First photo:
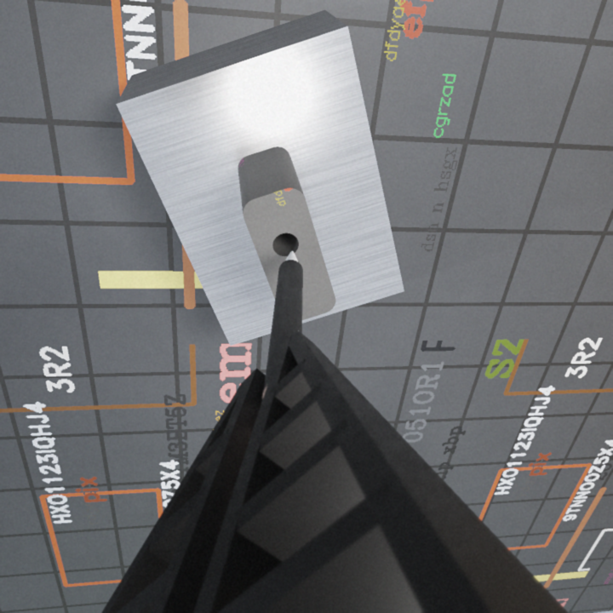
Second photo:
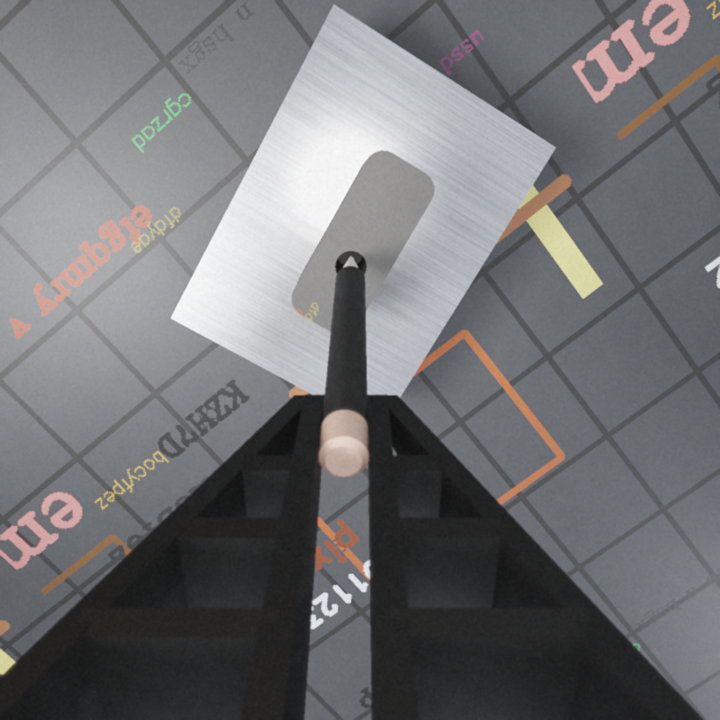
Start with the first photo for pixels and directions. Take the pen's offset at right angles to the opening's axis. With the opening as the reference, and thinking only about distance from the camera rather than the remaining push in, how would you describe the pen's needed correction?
Closer to the camera
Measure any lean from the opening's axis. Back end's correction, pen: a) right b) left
a
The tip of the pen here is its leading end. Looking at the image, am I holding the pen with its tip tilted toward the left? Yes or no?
No
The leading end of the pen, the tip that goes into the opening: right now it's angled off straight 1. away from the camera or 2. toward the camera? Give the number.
1
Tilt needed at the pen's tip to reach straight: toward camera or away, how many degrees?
Toward, 11°
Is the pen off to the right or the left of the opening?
It's off to the right.
